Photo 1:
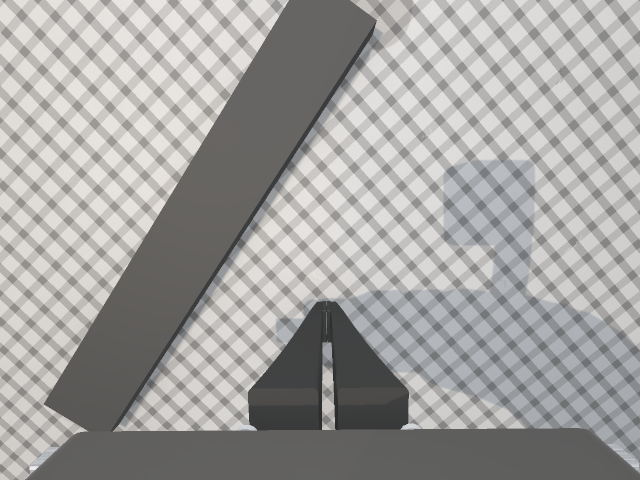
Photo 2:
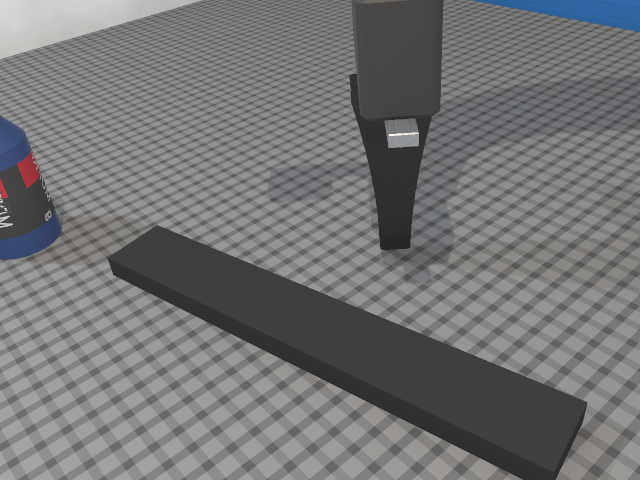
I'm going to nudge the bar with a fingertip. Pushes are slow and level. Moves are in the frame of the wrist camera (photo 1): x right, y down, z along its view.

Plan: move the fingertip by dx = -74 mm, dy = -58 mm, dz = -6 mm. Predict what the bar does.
It slides, and turns counterclockwise by about 20° (seen from above).

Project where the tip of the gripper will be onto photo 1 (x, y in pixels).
(180, 203)
